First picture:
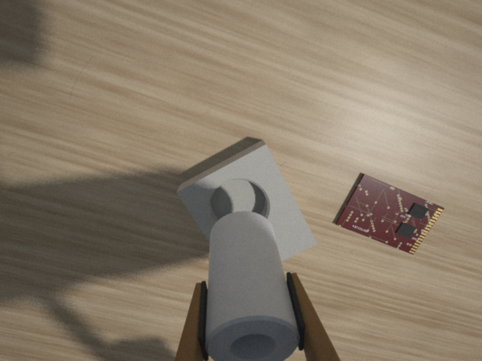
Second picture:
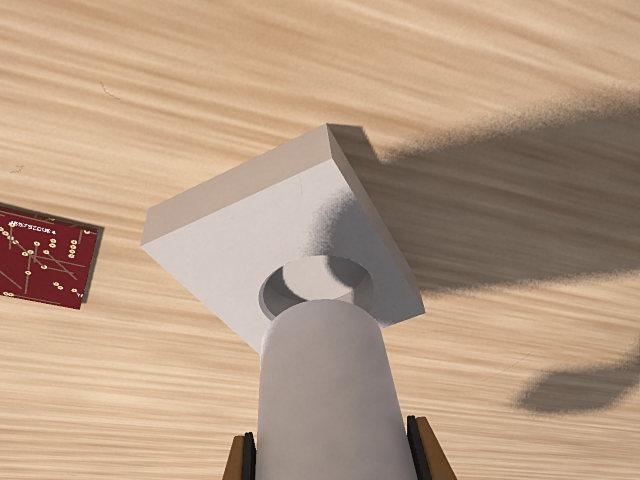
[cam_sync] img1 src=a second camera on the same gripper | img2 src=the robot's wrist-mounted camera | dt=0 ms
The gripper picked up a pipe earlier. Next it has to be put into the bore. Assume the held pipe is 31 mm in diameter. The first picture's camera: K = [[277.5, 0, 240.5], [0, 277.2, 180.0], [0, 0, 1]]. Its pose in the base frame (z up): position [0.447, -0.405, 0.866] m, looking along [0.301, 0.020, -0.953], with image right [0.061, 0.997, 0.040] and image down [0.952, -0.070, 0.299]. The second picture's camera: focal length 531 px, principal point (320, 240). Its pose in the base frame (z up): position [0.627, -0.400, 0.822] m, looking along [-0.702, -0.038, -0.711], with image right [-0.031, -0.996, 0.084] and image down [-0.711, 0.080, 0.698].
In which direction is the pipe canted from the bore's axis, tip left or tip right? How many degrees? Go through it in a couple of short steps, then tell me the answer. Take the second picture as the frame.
Tip at (322, 347)
30 mm back along its center line: (332, 448)
If it were straight, that would be at (334, 466)
The difference has a component of 0.4 px left
At about 4.78 px/mm, that's 0.4 / 4.78 = 0.1 mm
Its rear end leans asin(0.1 / 30) = 0° that way
So: 0°
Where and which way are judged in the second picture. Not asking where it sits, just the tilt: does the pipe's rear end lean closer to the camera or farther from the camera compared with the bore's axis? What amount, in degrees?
closer, 14°
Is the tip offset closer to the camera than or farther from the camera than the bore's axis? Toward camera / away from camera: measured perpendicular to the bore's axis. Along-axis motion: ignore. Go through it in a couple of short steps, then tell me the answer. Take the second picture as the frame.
The second picture: tip at (322, 347), bore at (319, 297)
The first picture: tip at (242, 236), bore at (238, 208)
Let g be the gap along the axis, d the offset away from the second picture's camera, and s the offset to the right in the second picture
s ≈ -0.6 mm
In the second picture it looks 12.8 mm out along the axis: 0.78 g + 0.63 d = 12.8
In the first picture it looks 13.7 mm out along the axis: 0.39 g - 0.92 d + 0.02 s = 13.7
Solving: g = 21.2 mm, d = -5.9 mm
So: closer
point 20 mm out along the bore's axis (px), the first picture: (239, 224)
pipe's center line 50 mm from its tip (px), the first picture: (252, 340)
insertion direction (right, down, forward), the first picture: [-0.04, -0.30, 0.95]
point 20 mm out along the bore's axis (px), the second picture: (325, 356)
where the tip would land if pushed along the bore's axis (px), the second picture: (315, 284)
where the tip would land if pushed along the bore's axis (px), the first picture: (240, 217)
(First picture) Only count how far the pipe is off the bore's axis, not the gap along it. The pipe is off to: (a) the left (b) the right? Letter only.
b
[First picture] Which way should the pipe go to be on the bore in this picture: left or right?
left
